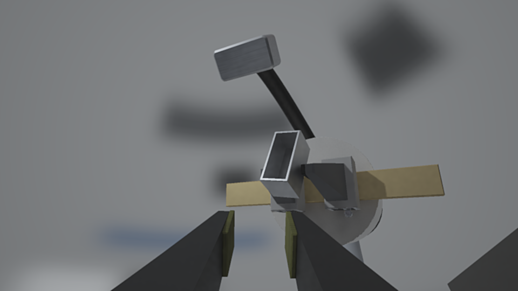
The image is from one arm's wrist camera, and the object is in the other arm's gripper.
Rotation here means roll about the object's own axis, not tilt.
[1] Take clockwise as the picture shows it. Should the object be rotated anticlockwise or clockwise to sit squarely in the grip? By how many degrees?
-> anticlockwise, 9°
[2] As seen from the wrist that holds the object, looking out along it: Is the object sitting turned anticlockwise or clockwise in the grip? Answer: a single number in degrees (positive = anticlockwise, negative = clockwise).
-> +9
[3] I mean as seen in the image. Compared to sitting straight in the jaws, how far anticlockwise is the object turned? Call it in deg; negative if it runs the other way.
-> -9
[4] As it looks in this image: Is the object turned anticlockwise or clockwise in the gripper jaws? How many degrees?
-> clockwise, 9°
